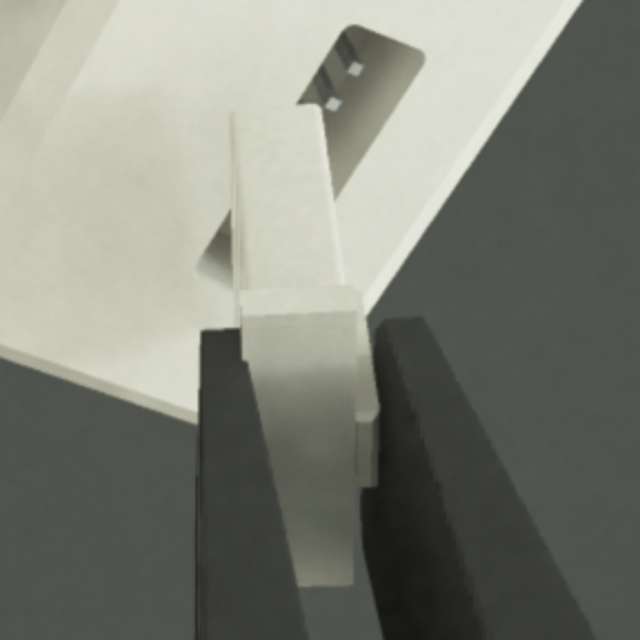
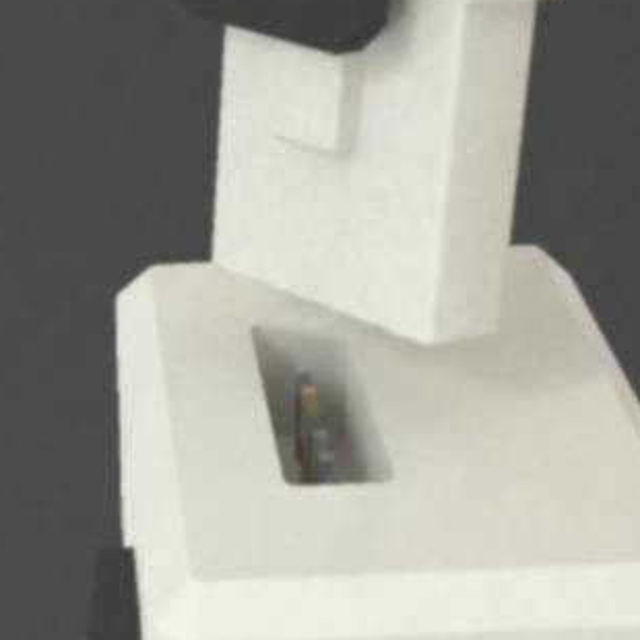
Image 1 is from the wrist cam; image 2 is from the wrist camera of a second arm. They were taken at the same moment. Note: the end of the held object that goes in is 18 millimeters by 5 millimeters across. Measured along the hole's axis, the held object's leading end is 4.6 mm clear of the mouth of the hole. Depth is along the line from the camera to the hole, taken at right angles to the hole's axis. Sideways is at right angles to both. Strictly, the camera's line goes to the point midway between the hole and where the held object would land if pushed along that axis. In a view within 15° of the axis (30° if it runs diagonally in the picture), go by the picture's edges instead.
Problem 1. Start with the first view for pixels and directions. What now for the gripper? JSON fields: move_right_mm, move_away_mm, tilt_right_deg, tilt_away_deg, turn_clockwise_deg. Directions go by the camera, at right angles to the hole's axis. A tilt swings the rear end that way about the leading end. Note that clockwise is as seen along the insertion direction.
{"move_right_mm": 3.0, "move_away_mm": -0.2, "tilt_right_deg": 10, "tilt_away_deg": -3, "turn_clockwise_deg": 32}
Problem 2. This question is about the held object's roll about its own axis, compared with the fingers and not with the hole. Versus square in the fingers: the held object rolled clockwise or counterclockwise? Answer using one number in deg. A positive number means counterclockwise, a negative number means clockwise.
3
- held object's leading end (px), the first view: (275, 231)
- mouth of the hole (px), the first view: (306, 168)
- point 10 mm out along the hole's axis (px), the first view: (347, 258)
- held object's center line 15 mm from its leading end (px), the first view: (294, 407)
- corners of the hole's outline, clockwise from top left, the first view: (347, 20), (431, 53), (267, 304), (188, 276)
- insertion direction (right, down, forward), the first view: [-0.03, -0.56, 0.83]
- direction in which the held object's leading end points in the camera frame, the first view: [0.10, -0.65, 0.75]
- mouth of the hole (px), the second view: (317, 397)
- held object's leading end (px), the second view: (347, 299)
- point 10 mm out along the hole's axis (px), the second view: (322, 224)
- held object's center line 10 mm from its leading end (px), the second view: (363, 111)
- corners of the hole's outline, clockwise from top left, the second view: (248, 324), (346, 319), (397, 482), (284, 487)
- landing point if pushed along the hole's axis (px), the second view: (345, 375)
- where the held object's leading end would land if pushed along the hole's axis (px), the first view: (259, 191)
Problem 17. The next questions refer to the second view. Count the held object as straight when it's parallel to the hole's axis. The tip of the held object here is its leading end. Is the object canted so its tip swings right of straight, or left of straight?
Left
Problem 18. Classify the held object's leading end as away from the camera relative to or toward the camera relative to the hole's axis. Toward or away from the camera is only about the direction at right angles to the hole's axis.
away
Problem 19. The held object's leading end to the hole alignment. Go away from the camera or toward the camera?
toward
